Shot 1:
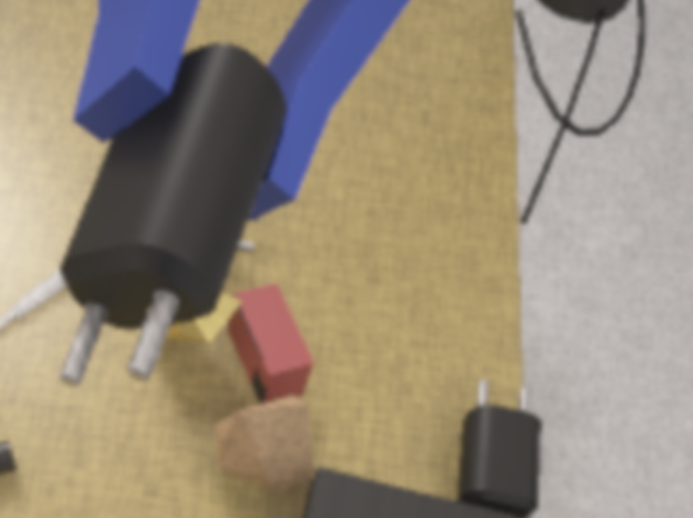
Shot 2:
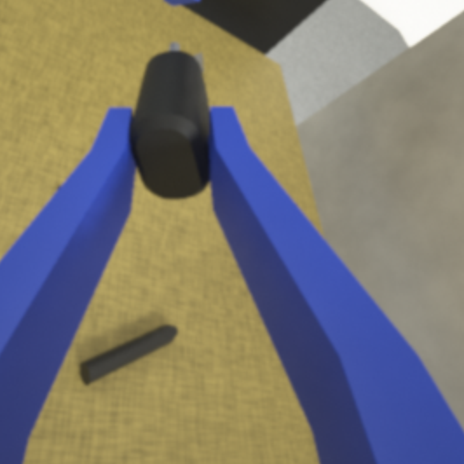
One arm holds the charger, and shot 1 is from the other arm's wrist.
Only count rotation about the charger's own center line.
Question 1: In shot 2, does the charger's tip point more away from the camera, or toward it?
away
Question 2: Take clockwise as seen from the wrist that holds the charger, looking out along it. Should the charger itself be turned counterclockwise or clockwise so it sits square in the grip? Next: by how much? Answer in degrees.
13 degrees clockwise
